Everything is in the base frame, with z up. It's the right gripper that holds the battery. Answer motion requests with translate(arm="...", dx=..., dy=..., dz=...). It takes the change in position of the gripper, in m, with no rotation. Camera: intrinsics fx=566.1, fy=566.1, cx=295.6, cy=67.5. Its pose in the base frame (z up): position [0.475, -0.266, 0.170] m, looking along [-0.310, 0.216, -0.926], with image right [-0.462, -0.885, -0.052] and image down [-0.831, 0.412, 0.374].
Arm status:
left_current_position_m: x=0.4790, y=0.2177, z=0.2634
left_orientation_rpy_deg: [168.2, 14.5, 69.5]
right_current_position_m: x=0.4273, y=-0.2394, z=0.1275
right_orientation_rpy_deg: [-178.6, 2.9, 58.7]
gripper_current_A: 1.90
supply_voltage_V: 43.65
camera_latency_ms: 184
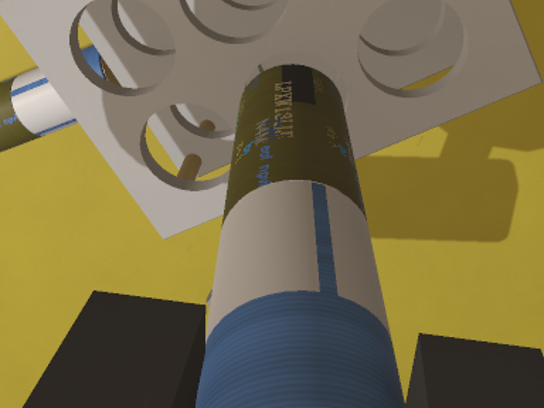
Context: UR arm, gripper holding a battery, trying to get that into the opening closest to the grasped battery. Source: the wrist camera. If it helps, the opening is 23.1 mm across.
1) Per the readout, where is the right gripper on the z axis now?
0.1275 m
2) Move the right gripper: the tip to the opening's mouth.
translate(arm="right", dx=-0.0024, dy=0.0009, dz=-0.0100)
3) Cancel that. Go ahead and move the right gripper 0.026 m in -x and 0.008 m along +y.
translate(arm="right", dx=-0.0260, dy=0.0080, dz=0.0000)
